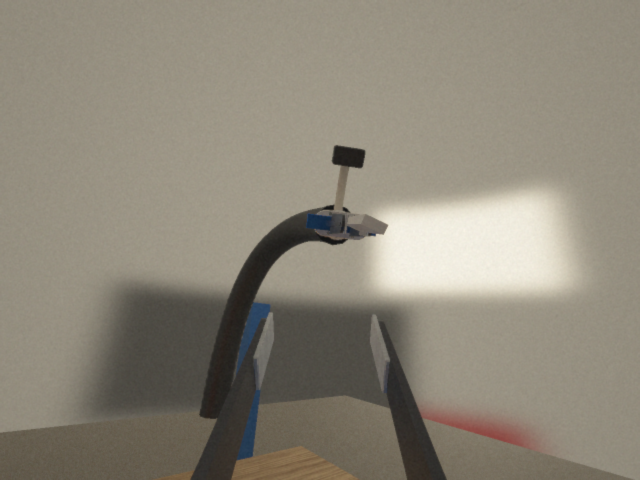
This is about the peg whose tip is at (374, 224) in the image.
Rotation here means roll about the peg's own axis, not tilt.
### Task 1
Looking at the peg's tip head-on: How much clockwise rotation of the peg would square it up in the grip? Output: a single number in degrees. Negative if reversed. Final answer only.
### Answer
-18.0
